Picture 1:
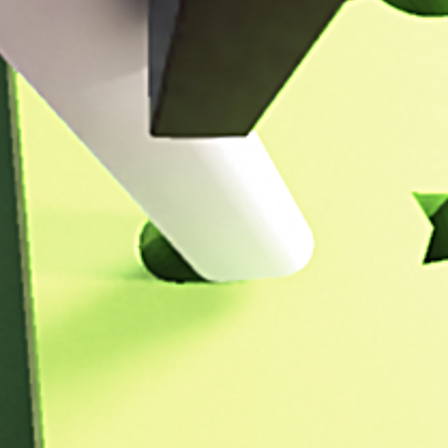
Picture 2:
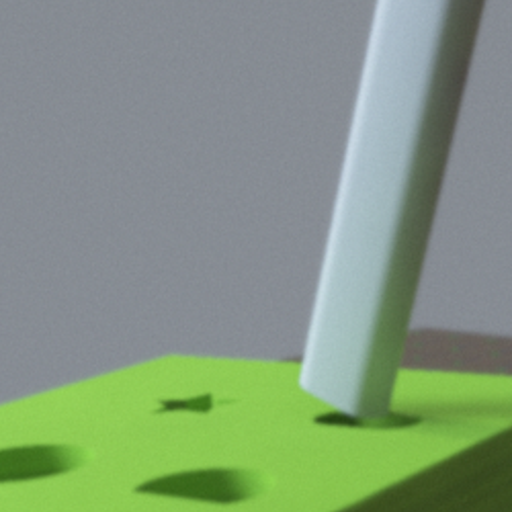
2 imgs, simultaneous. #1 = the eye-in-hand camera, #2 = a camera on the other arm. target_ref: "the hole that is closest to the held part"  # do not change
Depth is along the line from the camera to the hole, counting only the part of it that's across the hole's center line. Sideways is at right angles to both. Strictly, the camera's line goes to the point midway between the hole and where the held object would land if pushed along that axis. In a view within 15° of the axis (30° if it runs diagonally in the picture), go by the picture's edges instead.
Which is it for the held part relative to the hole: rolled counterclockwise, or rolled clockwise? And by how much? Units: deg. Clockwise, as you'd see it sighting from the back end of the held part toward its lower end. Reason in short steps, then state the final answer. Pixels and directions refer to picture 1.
Across its lower end, its midline runs from (191, 253) to (311, 242)
Matched to the hole, that would run from (191, 257) to (310, 237)
So it's rolled about 5° clockwise
Final answer: clockwise, 5 degrees
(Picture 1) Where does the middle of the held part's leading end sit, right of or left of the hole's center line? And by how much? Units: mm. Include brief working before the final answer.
Lower end at (250, 247), hole at (205, 243)
Gap along the axis ≈ 2.2 mm
Pushed straight in, it lands at (247, 253)
Its miss has a component of 42.2 px right
Scale that way ≈ 10.04 px/mm
Offset = 42.2 / 10.04 = 4.2 mm
Final answer: right, 4.2 mm
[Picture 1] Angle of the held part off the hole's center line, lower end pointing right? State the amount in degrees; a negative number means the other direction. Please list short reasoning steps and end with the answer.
Lower end at (250, 247)
50 mm back along its center line: (98, 37)
If it were straight, that would be at (367, 33)
The difference has a component of 241.4 px left
At about 15.46 px/mm, that's 241.4 / 15.46 = 15.6 mm
Its back end leans asin(15.6 / 50) = 18° that way, so its lower end points right
Final answer: 18
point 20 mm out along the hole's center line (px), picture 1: (233, 178)
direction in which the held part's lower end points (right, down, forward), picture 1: [0.28, 0.22, 0.93]
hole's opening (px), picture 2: (367, 419)
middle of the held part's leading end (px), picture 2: (344, 396)
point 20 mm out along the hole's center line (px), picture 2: (356, 251)
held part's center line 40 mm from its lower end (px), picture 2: (415, 72)
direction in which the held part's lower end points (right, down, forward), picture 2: [-0.17, 0.90, 0.40]
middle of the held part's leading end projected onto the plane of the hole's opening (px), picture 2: (345, 414)
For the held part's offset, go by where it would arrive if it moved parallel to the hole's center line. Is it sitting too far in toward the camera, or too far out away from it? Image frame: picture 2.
Too far out away from it
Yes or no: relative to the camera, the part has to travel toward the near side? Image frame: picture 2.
Yes
